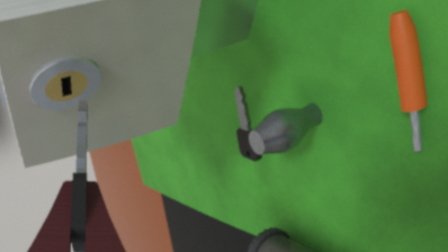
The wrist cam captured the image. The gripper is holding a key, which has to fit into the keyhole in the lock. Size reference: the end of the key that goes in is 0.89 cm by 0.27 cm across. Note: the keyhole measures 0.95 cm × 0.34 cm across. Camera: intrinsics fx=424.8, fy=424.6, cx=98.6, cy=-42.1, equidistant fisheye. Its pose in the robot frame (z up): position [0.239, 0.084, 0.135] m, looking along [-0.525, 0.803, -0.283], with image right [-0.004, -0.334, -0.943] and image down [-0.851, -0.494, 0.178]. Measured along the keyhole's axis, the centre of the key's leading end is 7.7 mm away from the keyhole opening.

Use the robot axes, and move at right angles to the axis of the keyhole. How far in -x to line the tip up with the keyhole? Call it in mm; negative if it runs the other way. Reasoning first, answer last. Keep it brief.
Move right ≈ -3.1 mm, along [0.20, 0.00, -0.98]
Move away from the camera ≈ -1.4 mm, along [-0.98, 0.00, -0.20]
x: -3.1 × 0.2 + -1.4 × -0.98 = 0.8 mm
Answer: -0.8
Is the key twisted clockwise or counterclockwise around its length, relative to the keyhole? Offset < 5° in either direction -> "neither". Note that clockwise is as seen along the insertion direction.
neither
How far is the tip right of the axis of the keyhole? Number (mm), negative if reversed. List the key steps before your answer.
Tip at (83, 102), keyhole at (66, 86)
Gap along the axis ≈ 7.7 mm
Pushed straight in, it lands at (76, 85)
Its miss has a component of 9.2 px right
Scale that way ≈ 2.97 px/mm
Offset = 9.2 / 2.97 = 3.1 mm
Answer: 3.1
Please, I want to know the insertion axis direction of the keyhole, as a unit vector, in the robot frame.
[0.00, 1.00, 0.00]
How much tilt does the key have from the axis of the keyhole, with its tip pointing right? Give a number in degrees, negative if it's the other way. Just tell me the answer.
20
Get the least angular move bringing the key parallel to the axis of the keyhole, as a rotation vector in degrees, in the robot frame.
[19, 0, 5]
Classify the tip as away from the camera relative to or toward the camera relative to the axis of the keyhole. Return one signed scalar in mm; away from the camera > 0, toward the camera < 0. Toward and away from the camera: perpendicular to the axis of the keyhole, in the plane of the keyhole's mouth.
1.4
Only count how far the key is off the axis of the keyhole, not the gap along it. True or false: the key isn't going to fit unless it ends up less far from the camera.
True
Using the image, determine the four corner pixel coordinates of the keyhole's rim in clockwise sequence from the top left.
(60, 78), (70, 75), (72, 94), (62, 96)
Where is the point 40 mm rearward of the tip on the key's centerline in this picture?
(80, 218)
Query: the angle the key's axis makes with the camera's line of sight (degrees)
56°
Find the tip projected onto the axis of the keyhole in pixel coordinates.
(73, 103)
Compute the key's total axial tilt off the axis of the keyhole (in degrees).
20°
